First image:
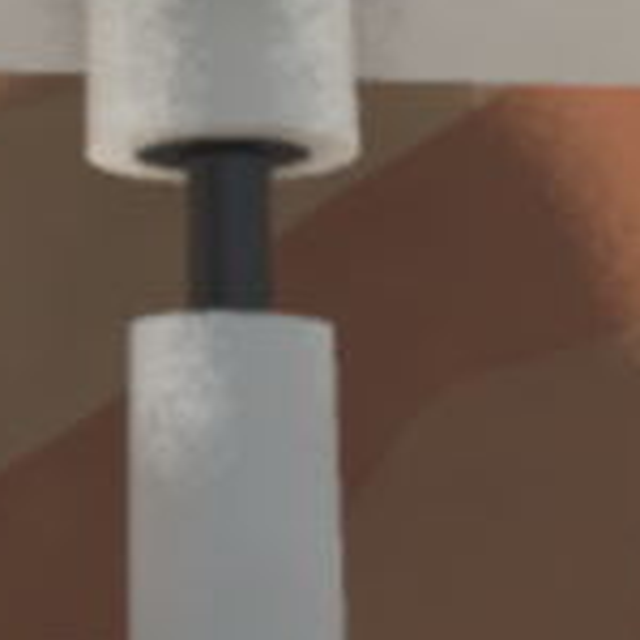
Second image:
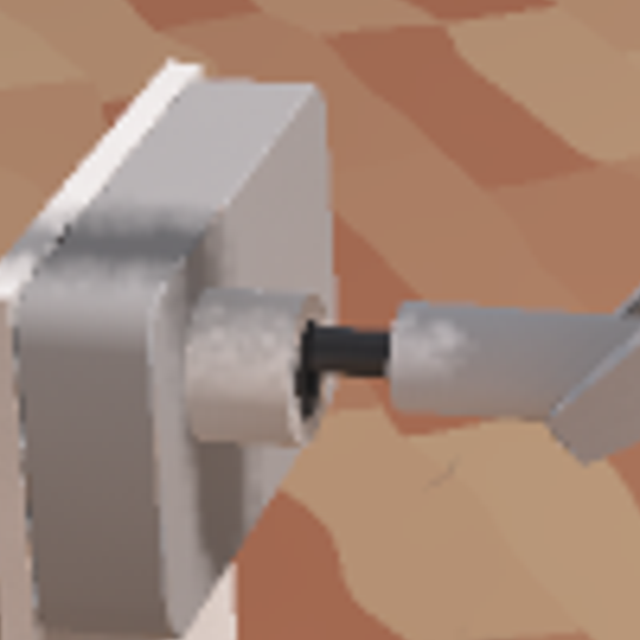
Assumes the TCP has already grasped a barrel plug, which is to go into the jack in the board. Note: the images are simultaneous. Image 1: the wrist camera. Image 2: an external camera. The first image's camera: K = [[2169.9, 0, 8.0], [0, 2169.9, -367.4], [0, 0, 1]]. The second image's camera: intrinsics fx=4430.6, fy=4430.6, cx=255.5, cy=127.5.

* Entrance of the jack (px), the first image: (222, 155)
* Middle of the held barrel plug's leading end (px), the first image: (228, 149)
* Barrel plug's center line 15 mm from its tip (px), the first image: (232, 395)
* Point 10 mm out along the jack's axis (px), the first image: (228, 314)
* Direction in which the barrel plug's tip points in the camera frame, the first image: [0.03, -0.90, 0.43]
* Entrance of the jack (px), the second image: (309, 370)
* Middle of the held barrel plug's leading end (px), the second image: (309, 349)
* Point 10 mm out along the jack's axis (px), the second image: (394, 376)
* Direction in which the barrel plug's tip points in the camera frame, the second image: [-0.95, -0.06, 0.29]
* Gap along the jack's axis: 0.2 mm
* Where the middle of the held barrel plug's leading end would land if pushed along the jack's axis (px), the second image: (307, 348)
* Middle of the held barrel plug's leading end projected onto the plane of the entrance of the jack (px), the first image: (228, 146)
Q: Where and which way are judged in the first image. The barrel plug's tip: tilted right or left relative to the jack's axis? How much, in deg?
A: 1.1 deg right
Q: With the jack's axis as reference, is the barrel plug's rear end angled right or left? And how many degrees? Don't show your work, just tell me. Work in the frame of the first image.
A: 1.1 deg left
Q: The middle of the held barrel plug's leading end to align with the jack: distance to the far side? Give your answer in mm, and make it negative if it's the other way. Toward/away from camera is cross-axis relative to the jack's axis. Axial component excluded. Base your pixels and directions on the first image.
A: 2.7
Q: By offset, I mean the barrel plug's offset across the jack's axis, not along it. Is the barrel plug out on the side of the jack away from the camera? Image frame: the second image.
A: No
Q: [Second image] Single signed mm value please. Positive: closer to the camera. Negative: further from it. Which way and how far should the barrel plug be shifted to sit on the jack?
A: -1.2
